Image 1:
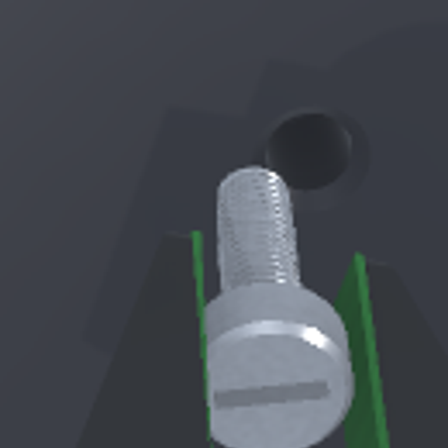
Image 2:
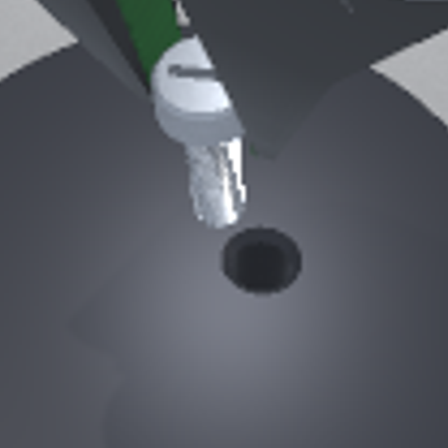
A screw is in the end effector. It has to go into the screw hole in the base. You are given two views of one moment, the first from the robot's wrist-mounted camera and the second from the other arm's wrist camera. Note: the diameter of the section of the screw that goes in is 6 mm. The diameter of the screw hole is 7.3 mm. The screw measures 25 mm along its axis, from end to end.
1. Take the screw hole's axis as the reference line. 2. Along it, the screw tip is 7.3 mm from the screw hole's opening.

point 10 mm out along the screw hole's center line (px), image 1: x=331, y=219
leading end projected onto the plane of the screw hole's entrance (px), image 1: x=241, y=154
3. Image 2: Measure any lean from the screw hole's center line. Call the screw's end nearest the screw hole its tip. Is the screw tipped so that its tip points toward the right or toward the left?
Its tip points toward the right.
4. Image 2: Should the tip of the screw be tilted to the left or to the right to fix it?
The tip should be tilted to the left.
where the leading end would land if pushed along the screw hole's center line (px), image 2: x=218, y=242
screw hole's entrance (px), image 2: x=261, y=260
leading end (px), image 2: x=219, y=208
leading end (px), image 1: x=252, y=197
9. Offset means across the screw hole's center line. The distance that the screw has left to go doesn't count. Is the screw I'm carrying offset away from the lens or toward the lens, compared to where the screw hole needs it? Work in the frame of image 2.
It's offset away from the lens.
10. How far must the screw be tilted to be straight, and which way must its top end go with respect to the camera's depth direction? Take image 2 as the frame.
2 degrees, top end away from the camera
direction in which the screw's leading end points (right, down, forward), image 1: [-0.01, -0.42, 0.91]
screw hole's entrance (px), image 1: x=311, y=159
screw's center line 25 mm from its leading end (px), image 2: x=204, y=74
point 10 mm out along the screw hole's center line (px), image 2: x=265, y=213
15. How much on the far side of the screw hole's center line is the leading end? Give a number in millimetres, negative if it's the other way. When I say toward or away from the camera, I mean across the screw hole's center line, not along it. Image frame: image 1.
-2.3
